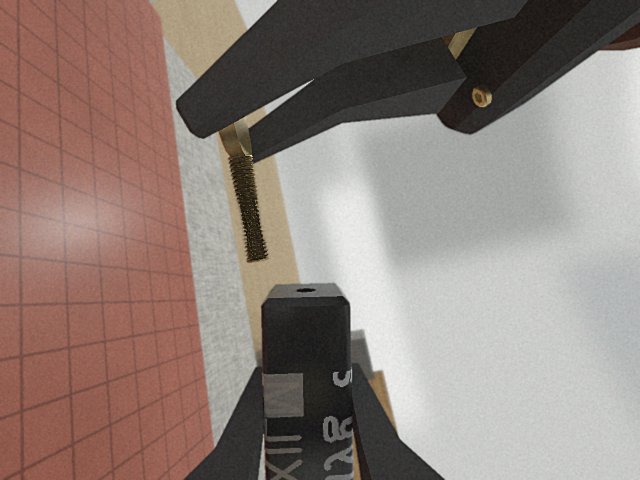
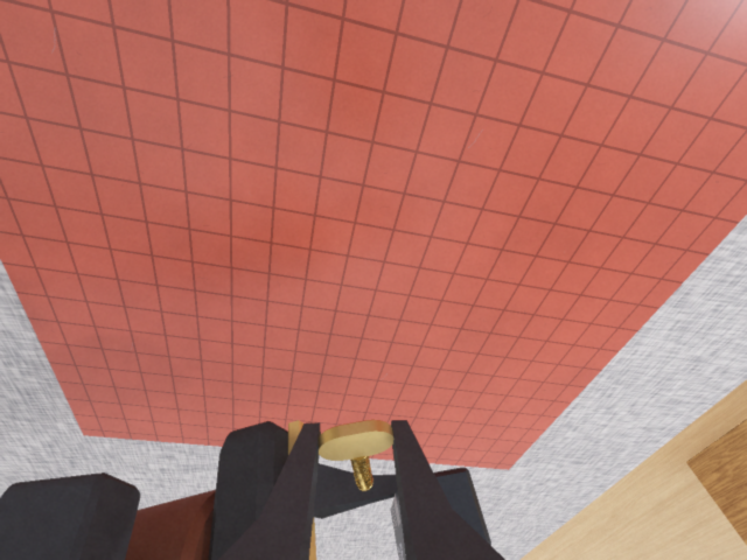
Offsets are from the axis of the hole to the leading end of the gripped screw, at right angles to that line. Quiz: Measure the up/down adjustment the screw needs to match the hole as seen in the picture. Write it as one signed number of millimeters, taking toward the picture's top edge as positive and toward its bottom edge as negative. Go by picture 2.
-6 mm

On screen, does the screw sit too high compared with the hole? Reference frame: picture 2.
Yes

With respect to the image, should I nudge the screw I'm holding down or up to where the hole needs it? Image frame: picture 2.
down

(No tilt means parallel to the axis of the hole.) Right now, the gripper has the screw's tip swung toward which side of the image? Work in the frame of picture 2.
Right

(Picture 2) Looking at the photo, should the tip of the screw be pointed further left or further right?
It should be pointed further left.

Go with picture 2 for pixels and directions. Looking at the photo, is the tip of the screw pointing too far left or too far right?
It's pointing too far right.

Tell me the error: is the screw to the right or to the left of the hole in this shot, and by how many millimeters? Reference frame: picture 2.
To the left, 23 millimeters

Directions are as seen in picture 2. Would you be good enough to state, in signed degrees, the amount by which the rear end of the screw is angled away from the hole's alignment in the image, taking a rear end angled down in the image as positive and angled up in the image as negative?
-7°
